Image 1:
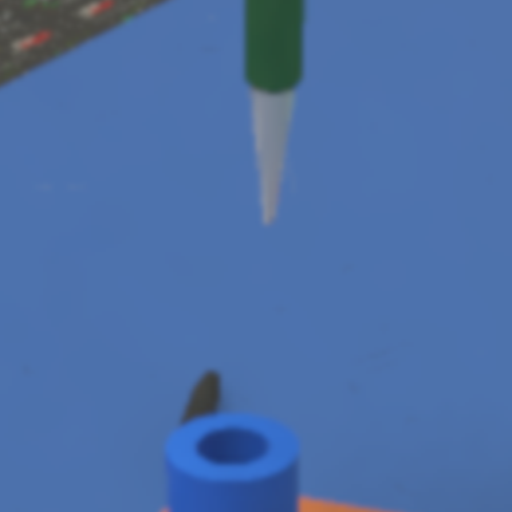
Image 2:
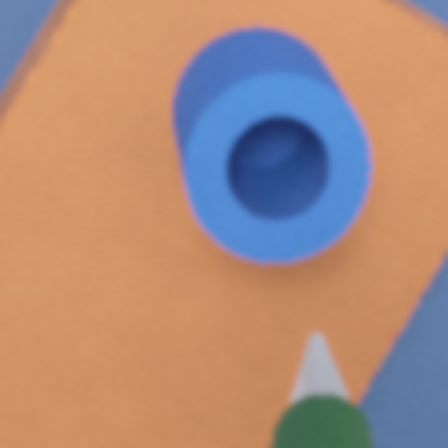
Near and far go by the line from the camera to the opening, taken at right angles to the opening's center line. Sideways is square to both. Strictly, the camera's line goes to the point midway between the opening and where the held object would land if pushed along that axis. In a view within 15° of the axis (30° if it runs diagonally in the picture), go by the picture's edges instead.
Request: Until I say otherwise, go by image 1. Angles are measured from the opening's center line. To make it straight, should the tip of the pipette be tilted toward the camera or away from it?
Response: The tip should be tilted 5.7° toward the camera.
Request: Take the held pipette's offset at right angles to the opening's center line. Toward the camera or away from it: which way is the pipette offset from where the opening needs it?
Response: Away
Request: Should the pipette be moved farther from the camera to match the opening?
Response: No
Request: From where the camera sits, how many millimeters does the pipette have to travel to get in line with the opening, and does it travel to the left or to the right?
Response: 6.3 mm, to the left
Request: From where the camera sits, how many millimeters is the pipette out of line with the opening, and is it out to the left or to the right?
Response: 6.3 mm, to the right
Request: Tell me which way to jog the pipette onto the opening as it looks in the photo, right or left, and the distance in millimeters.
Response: Left, 6.3 millimeters
